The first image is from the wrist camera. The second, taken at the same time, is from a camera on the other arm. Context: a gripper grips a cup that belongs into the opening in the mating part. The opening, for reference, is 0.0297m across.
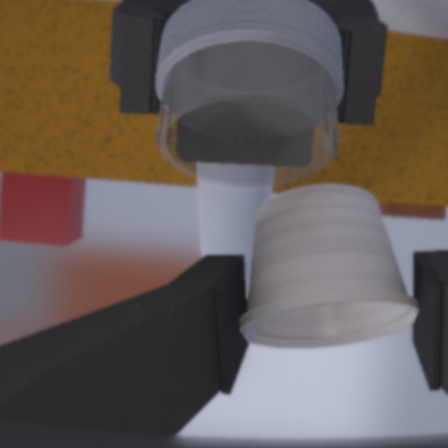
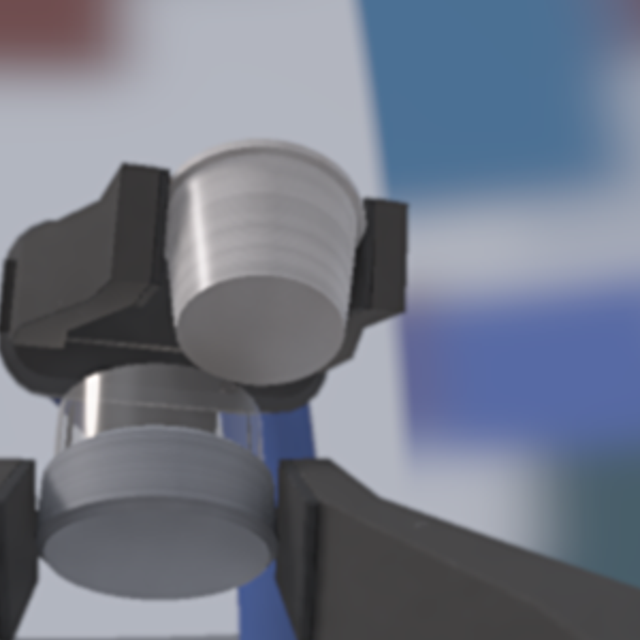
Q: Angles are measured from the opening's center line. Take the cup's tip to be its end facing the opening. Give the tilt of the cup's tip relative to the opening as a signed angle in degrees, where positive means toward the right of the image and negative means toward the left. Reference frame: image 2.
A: -4°
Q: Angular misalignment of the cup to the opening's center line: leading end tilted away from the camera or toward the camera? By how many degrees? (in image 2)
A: 1 degree toward
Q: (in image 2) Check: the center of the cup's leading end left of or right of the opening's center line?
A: Right
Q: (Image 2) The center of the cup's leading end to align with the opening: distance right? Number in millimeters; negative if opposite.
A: -16.1
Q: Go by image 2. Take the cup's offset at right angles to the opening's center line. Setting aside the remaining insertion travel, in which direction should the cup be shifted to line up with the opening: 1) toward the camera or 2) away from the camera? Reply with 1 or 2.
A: 2
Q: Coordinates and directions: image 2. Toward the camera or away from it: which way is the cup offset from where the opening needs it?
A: Toward
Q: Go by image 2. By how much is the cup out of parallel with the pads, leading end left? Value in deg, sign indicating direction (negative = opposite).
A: 5
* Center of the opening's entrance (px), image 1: (247, 146)
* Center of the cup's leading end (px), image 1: (317, 212)
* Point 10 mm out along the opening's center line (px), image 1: (246, 196)
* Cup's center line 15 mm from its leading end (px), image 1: (324, 281)
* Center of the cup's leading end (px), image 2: (260, 333)
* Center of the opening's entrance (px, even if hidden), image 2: (158, 425)
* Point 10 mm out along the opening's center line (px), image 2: (159, 375)
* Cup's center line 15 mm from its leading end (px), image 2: (260, 262)
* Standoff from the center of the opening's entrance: 4.4 mm
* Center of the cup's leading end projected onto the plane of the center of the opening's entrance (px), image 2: (262, 357)
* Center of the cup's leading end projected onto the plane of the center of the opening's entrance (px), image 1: (316, 193)
